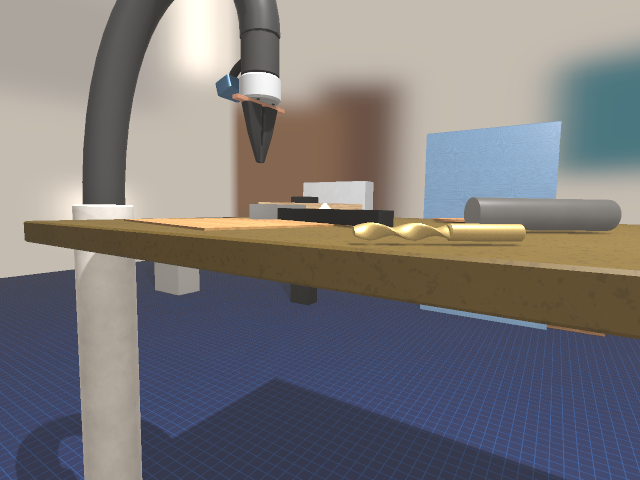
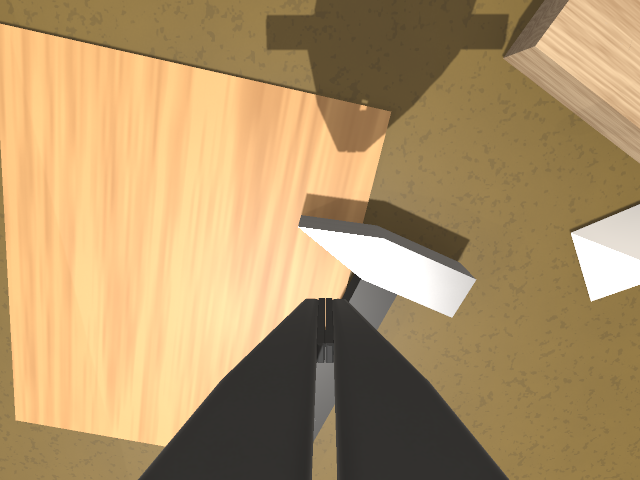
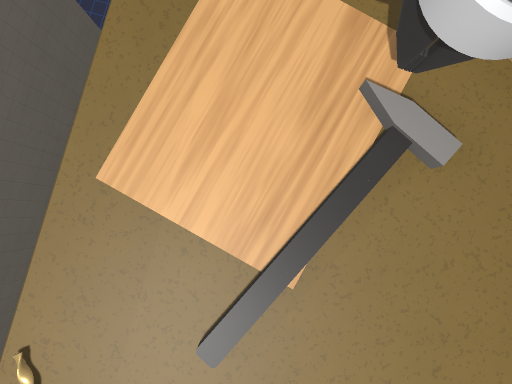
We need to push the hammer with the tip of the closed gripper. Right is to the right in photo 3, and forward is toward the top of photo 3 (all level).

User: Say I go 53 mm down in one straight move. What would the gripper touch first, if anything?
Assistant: Nothing
